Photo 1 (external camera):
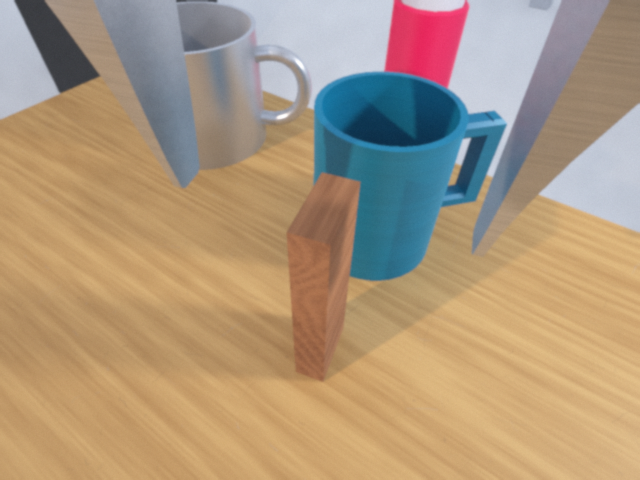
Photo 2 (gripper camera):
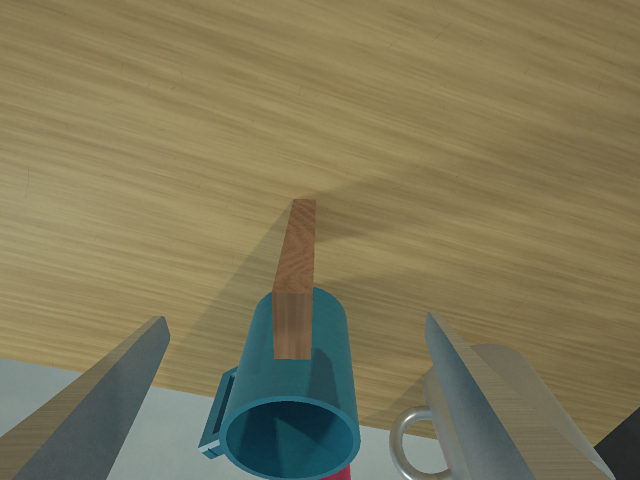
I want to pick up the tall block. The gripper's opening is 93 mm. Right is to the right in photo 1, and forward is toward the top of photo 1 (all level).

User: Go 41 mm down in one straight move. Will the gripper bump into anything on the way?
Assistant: No.
